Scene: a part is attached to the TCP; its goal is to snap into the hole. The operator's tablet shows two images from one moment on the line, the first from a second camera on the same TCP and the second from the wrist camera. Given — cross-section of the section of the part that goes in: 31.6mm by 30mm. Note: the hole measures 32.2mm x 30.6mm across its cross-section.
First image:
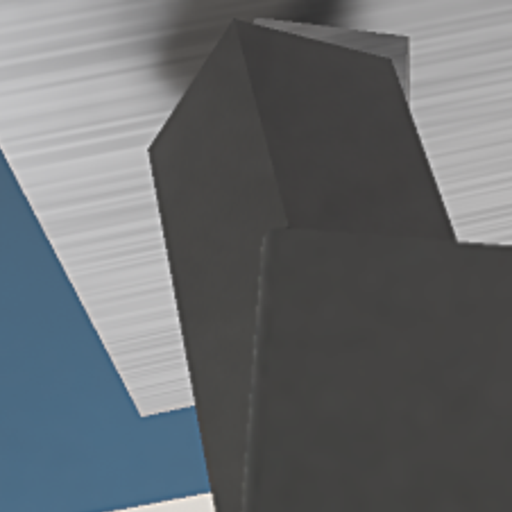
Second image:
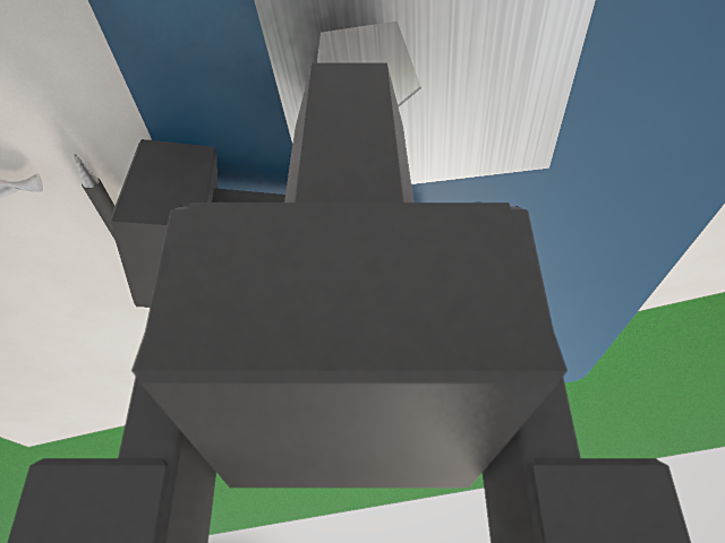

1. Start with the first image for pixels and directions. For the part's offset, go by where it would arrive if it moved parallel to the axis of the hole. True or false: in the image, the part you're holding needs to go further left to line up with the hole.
False

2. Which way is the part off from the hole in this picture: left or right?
left

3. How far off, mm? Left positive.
4.5 mm

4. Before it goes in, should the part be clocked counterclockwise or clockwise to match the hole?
counterclockwise

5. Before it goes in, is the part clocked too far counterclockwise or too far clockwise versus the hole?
clockwise

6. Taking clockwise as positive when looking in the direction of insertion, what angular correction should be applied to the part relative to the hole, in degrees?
-7°

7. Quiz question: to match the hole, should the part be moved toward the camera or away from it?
Away from it

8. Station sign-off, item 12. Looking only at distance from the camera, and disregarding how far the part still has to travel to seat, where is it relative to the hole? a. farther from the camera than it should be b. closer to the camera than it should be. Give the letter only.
b

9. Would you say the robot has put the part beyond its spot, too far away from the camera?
No
